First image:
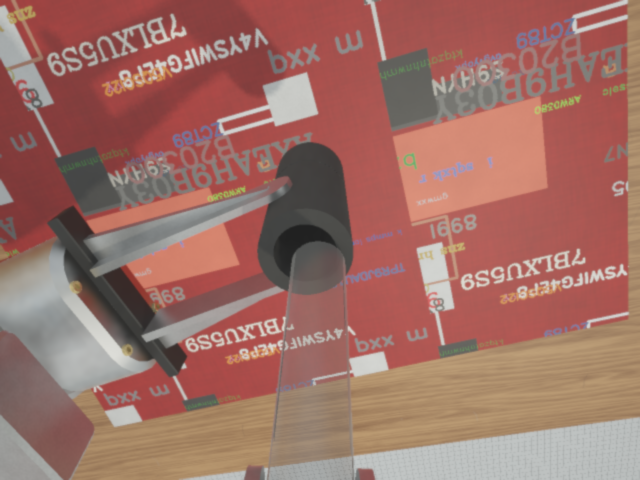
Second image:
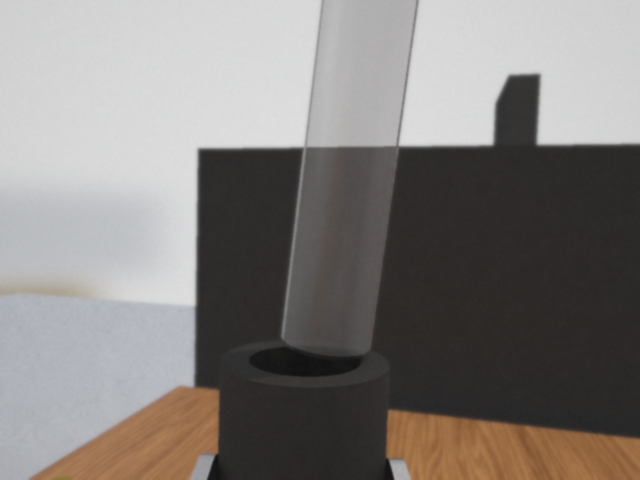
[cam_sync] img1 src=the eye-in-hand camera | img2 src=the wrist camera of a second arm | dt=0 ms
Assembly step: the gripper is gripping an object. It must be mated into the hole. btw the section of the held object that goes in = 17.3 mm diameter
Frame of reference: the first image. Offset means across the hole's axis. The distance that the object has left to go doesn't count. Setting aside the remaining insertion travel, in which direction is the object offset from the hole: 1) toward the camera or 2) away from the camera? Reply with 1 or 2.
2
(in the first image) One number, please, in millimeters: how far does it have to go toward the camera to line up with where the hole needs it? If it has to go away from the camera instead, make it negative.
+2.0 mm
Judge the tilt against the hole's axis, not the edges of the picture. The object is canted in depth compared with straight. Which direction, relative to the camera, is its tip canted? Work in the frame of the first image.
Toward the camera
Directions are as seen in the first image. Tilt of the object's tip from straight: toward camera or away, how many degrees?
Toward, 6.4°
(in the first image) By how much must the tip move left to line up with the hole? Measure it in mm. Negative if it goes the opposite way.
4.4
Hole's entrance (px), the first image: [305, 253]
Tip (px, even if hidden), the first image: [318, 262]
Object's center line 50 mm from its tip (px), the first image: [314, 379]
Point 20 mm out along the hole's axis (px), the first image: [303, 284]
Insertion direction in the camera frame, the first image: [0.02, -0.45, 0.89]
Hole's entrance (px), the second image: [304, 359]
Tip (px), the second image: [325, 345]
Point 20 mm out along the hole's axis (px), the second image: [307, 254]
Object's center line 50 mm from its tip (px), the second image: [359, 82]
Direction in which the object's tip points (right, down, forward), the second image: [-0.12, 0.99, 0.12]
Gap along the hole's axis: 2.0 mm
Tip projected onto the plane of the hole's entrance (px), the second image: [324, 356]
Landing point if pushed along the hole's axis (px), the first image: [318, 259]
